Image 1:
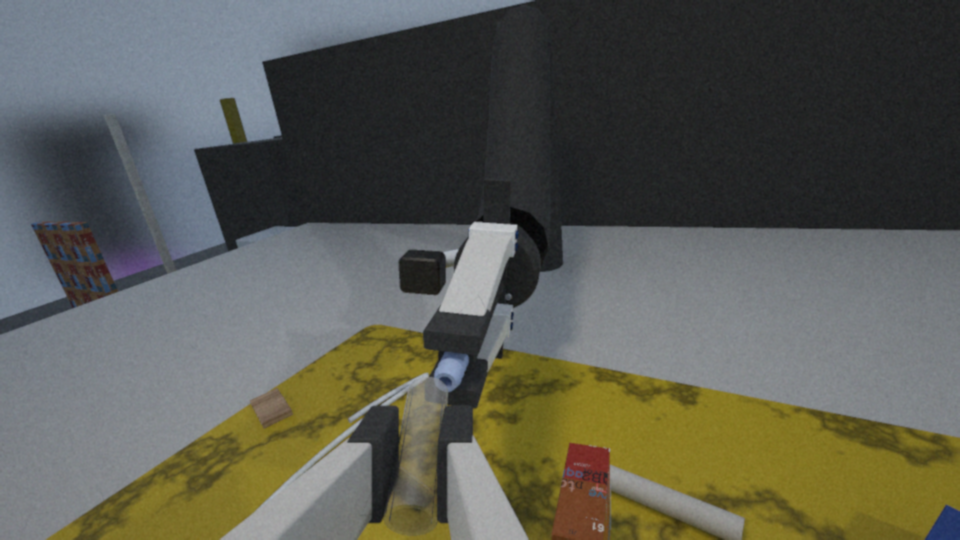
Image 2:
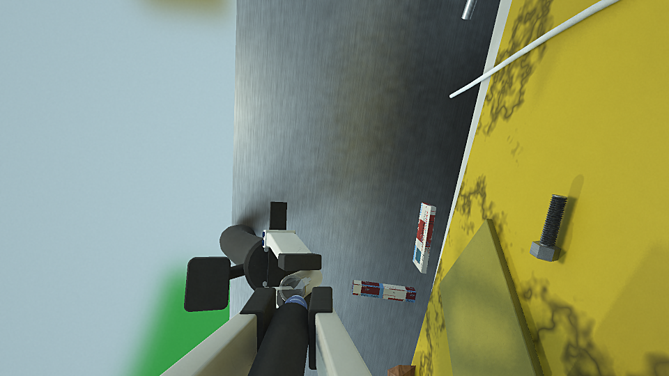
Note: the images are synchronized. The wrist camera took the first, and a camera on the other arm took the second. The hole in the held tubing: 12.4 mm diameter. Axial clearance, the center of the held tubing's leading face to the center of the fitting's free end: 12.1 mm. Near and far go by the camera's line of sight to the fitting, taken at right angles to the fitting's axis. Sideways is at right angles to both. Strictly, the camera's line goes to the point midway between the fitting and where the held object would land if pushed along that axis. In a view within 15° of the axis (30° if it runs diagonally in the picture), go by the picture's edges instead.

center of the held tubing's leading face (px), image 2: (292, 288)
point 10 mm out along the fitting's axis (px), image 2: (298, 296)
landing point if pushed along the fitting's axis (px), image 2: (289, 297)
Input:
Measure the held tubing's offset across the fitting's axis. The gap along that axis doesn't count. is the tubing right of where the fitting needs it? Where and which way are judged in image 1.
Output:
no
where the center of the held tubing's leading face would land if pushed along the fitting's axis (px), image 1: (437, 373)
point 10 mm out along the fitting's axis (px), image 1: (438, 396)
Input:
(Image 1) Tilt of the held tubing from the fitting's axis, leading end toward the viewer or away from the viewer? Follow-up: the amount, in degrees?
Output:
toward, 4°
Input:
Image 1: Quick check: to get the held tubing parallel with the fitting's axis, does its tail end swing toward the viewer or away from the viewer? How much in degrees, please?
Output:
toward, 4°
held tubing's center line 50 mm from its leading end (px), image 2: (311, 277)
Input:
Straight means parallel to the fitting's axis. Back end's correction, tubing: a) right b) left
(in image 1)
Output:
b
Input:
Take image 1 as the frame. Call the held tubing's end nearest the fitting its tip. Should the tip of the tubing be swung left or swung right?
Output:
It should be swung right.
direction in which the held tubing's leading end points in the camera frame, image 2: [-0.14, -0.17, -0.98]
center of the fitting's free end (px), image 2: (296, 303)
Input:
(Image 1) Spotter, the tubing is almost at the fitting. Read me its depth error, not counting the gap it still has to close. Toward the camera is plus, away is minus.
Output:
+2.1 mm
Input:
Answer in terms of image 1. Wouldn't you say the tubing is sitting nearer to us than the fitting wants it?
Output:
Yes
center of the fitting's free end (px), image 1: (445, 382)
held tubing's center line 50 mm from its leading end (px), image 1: (411, 517)
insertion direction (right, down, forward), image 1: [0.18, -0.34, 0.92]
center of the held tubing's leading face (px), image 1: (428, 391)
